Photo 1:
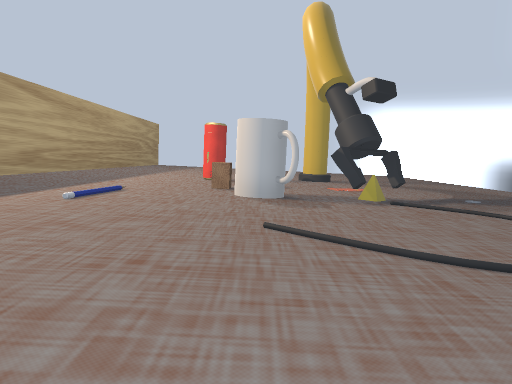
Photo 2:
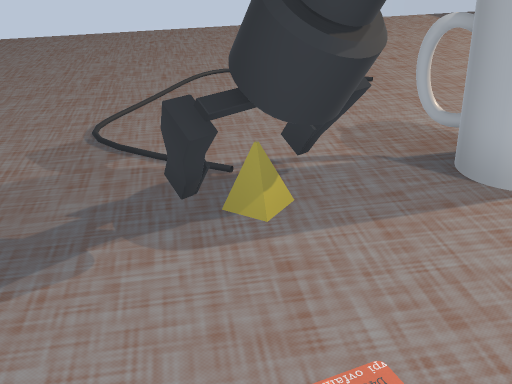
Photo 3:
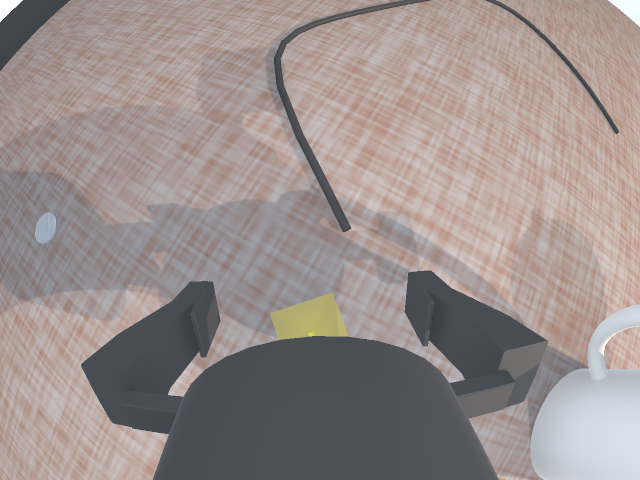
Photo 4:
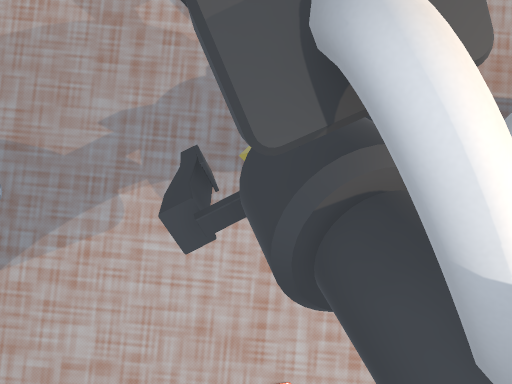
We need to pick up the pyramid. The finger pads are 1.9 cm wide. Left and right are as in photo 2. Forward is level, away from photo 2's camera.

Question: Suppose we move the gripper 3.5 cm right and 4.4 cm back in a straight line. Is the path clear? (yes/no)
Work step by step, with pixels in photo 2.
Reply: Path of the gripper's tip: (242, 161) to (305, 190)
Height above the table: 2.4 cm to 2.4 cm
Nothing is in the way.
Answer: yes
